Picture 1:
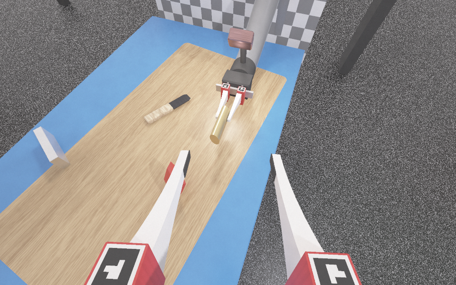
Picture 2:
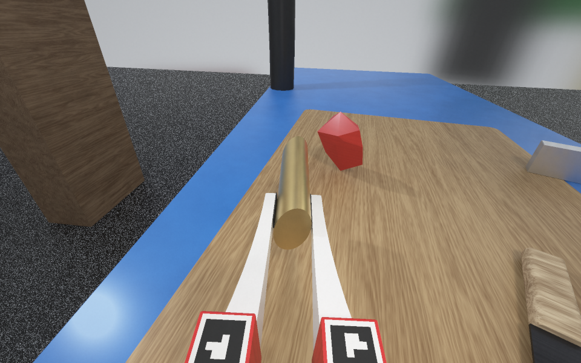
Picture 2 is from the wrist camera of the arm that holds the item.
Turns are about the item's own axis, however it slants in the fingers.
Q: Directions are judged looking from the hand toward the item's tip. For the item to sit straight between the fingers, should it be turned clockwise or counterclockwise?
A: counterclockwise

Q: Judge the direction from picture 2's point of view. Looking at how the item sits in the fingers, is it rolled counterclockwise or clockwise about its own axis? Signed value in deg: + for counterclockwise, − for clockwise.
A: -14
